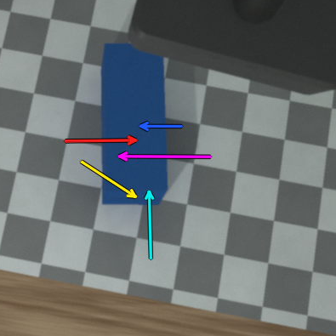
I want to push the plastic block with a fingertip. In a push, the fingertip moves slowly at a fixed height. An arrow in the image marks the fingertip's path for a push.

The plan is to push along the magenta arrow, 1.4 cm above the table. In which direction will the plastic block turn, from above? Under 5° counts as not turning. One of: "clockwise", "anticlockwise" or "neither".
clockwise
